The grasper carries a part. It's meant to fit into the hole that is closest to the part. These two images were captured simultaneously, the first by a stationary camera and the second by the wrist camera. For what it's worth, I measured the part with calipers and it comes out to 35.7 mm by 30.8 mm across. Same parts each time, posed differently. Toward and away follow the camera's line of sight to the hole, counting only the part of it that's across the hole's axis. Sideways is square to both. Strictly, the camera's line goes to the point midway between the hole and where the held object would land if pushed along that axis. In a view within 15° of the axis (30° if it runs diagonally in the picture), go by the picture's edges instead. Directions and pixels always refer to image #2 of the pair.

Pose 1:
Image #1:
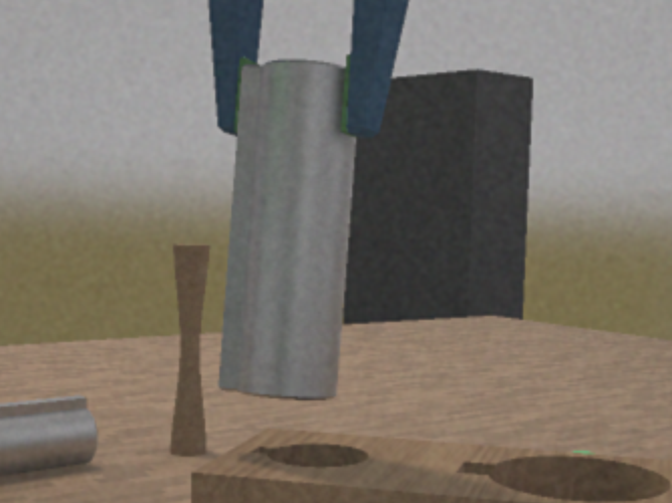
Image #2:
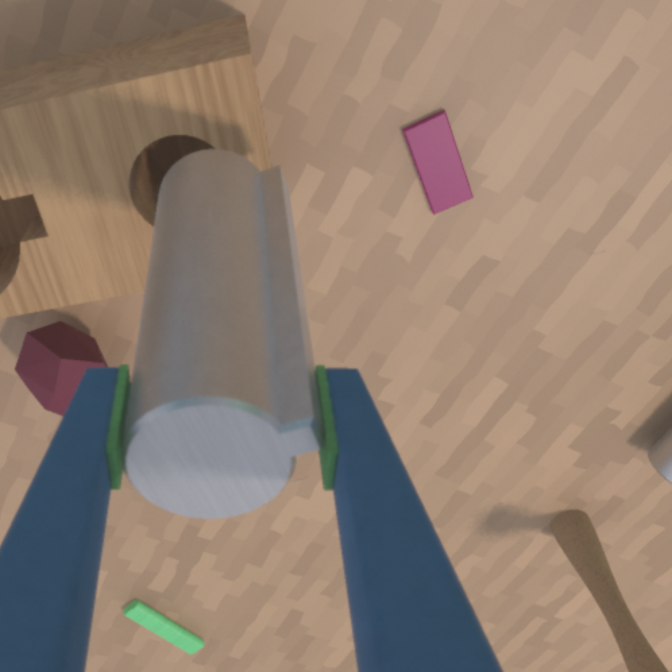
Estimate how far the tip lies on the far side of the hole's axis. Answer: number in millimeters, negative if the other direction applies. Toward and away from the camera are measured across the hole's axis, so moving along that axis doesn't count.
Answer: -3.6
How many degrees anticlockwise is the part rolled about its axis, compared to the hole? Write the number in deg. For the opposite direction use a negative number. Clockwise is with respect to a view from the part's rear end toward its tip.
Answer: +9
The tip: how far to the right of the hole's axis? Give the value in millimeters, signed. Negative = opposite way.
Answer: +9.9
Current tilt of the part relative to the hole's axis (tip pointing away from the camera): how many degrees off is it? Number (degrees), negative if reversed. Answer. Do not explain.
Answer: -6

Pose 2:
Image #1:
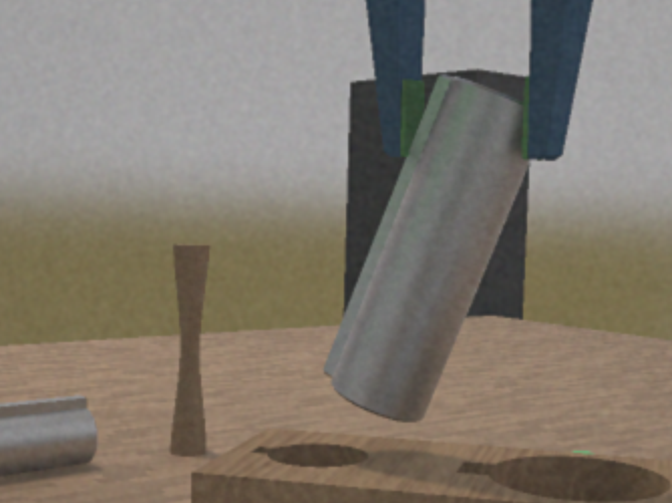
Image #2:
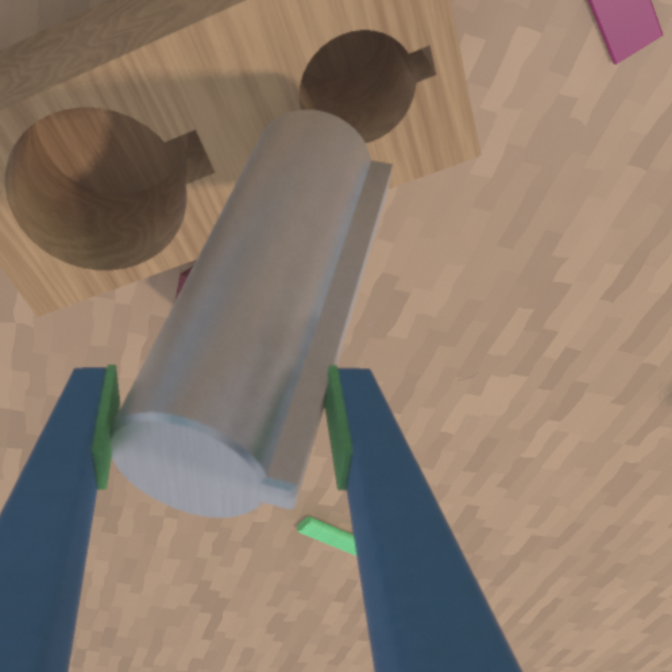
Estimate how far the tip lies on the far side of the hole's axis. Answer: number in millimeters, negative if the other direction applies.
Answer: +6.9
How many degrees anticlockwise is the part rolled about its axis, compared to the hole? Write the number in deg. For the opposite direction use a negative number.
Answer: -23
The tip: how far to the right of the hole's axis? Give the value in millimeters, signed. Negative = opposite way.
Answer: -16.1
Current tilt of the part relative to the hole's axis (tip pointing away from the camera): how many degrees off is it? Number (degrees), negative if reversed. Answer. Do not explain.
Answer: -1

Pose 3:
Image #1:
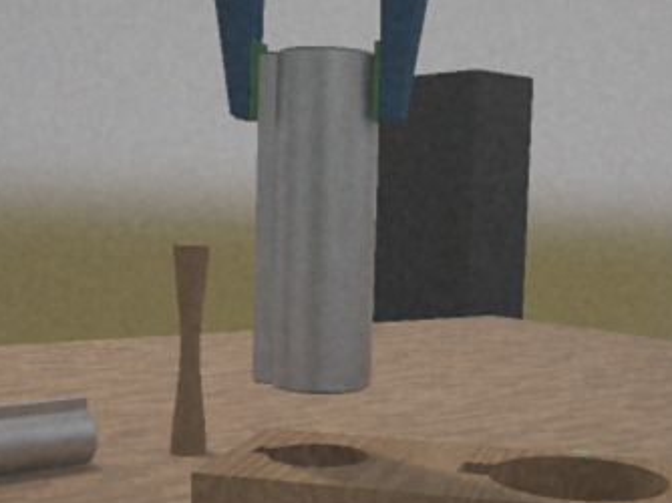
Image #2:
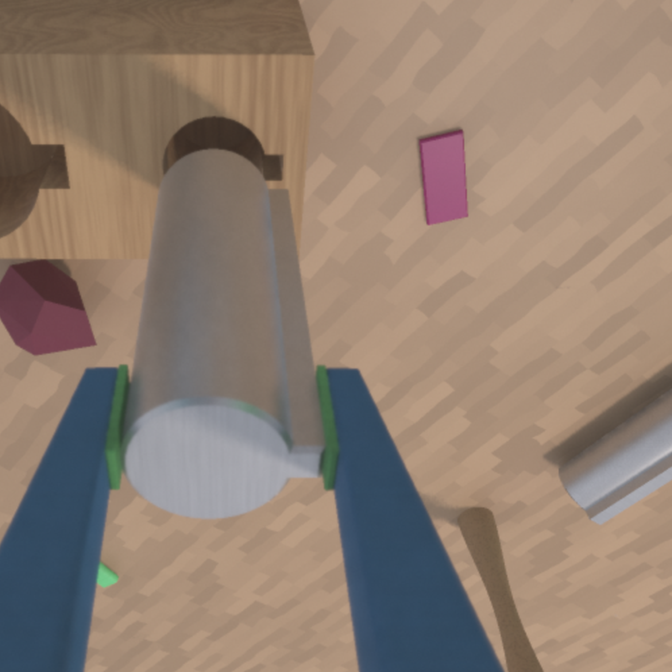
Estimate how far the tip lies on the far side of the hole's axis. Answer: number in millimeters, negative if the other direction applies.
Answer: 0.0
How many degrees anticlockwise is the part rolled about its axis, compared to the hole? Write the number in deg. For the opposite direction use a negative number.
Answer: 0
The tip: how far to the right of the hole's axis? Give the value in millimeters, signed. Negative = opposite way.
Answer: 0.0
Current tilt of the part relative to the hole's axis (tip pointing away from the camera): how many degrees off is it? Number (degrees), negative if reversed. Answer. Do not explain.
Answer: 0

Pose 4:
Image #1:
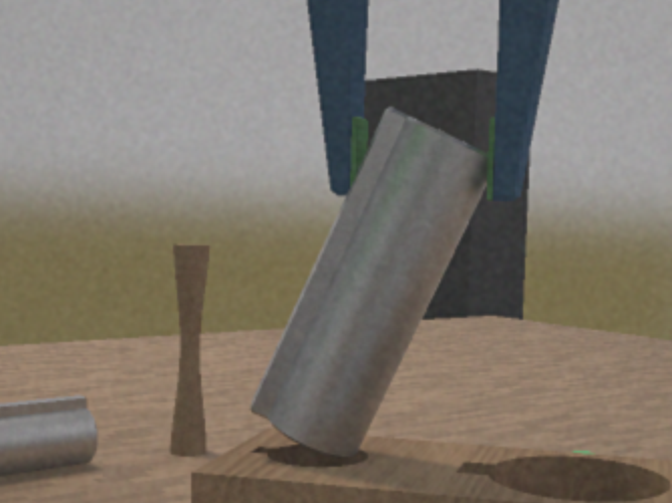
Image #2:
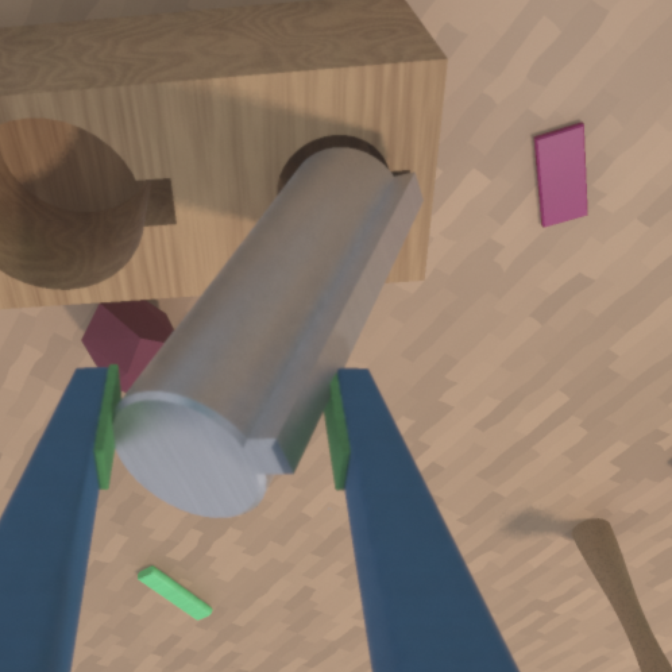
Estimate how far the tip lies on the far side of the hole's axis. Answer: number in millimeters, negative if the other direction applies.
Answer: +0.9
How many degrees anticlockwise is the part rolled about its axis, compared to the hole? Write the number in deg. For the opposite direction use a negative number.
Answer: +20
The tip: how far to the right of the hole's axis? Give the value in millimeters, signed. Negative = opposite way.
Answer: +2.5

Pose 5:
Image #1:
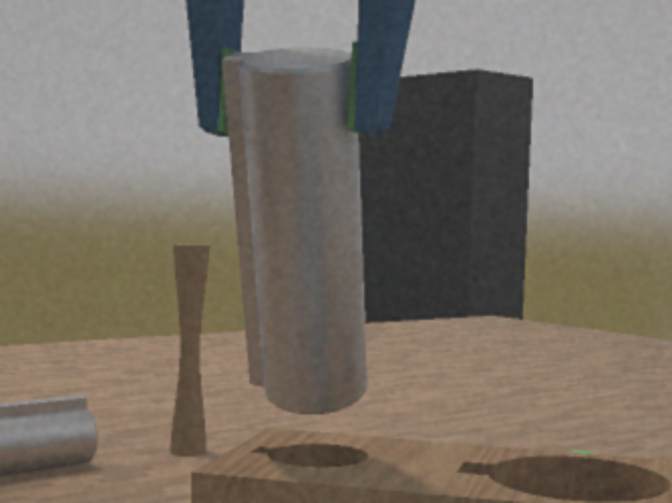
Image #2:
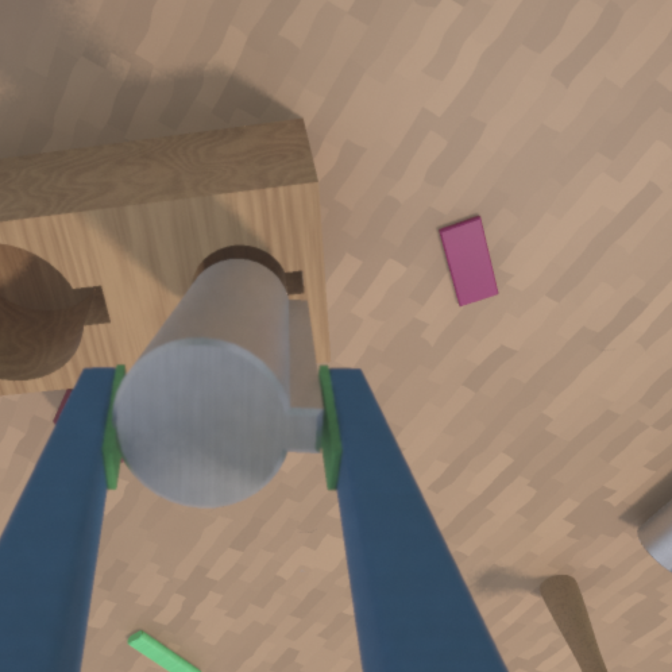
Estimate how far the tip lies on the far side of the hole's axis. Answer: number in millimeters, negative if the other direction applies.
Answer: -4.0
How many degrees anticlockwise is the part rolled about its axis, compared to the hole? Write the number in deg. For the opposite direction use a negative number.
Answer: -8
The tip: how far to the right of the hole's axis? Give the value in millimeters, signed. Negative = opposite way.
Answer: -0.6
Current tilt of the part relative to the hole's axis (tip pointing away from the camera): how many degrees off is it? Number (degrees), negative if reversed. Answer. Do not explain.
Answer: +19

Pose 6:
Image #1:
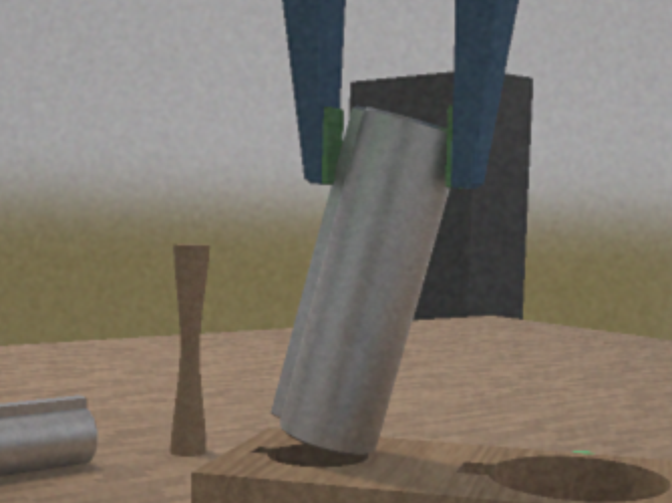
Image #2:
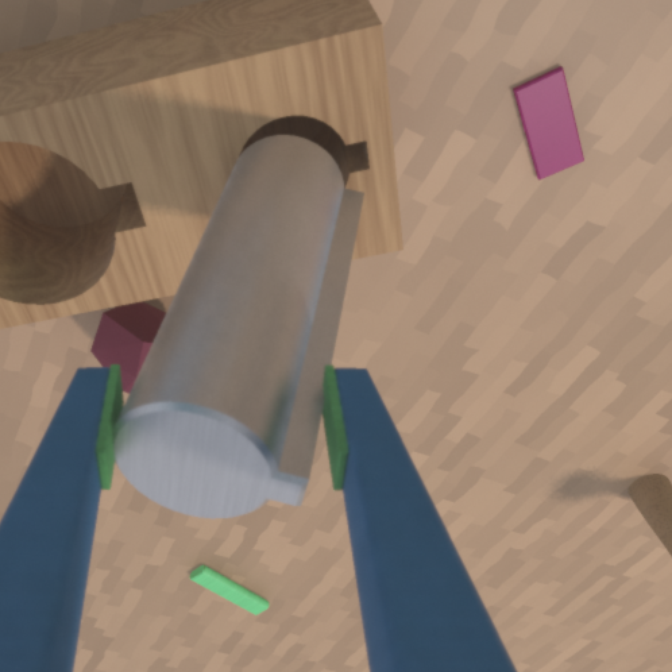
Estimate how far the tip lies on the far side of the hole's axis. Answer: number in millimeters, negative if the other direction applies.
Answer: +1.8
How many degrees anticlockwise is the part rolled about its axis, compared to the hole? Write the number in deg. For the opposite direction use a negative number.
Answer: -20
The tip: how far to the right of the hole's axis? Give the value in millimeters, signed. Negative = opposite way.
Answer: -2.2
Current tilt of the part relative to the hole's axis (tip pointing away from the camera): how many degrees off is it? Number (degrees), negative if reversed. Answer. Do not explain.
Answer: -1
